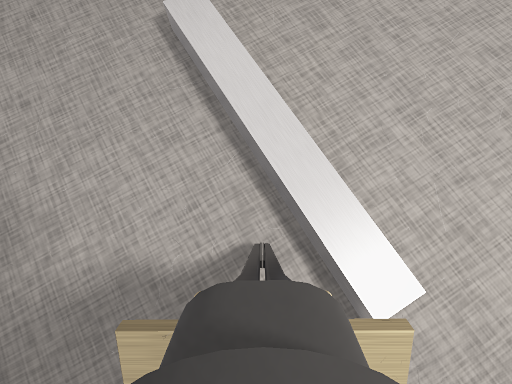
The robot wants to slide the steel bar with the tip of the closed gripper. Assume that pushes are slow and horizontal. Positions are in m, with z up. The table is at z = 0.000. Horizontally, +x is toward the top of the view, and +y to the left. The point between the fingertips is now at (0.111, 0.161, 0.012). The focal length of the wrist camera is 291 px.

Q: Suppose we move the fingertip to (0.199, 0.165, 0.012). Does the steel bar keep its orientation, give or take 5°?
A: Yes.

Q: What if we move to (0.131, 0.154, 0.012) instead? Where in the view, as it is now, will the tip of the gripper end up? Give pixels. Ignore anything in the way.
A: (273, 211)

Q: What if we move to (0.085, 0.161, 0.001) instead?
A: (262, 294)

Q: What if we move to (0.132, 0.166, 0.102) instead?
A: (244, 131)

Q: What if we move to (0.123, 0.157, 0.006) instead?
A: (268, 227)
